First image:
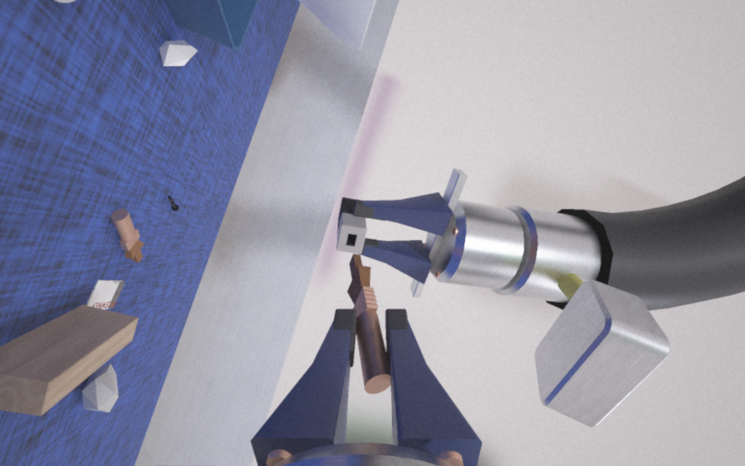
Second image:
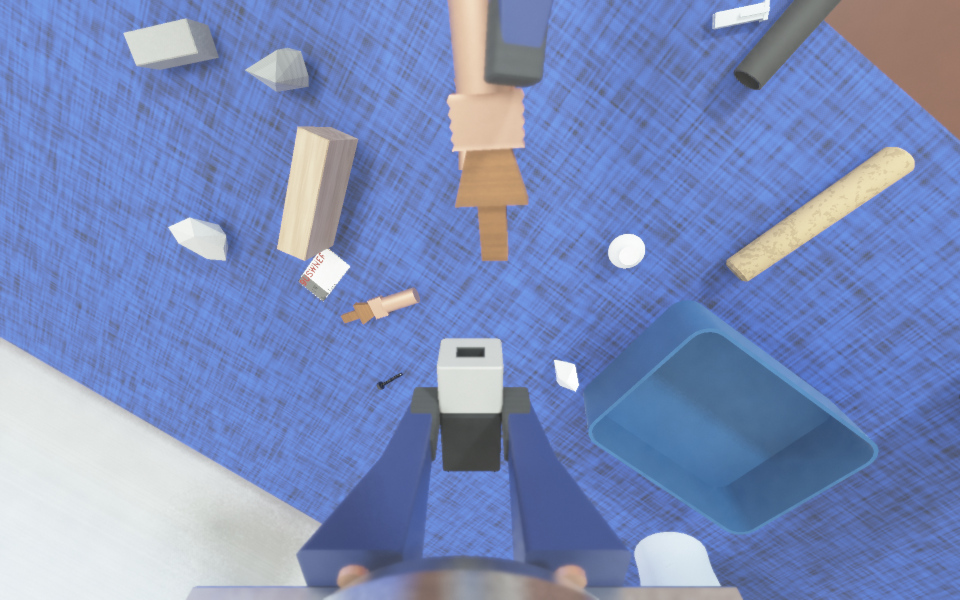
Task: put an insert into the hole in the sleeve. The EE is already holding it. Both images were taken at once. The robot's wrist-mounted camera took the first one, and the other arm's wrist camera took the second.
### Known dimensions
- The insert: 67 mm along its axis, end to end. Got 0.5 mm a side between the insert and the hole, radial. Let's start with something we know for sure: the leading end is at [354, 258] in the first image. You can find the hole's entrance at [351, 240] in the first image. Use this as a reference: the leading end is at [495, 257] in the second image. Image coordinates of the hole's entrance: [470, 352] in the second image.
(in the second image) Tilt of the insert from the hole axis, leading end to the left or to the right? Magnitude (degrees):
4° right
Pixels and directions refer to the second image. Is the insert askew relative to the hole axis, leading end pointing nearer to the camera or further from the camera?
further
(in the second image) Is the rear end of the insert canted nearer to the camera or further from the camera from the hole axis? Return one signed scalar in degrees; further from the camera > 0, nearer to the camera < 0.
-7
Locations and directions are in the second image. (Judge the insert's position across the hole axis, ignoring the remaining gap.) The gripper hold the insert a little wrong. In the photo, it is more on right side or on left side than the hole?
Right side
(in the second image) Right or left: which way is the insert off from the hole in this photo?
It's off to the right.
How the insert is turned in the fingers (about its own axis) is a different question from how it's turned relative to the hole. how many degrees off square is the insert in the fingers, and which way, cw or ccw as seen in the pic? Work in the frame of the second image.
21° cw
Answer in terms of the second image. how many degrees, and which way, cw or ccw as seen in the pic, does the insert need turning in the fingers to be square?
21° ccw
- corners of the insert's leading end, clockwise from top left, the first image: [353, 253], [360, 254], [356, 264], [349, 263]
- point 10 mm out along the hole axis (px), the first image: [351, 249]
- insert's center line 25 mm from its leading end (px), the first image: [361, 294]
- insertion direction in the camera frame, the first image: [-0.07, -0.50, 0.86]
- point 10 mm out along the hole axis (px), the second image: [470, 322]
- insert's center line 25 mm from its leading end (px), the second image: [489, 161]
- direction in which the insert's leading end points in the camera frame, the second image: [0.07, 0.84, 0.54]
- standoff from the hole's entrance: 29.8 mm
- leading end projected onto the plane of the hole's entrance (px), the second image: [493, 352]
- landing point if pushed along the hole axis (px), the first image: [353, 230]
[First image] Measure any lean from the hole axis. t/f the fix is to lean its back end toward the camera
true
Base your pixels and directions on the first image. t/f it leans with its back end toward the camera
false
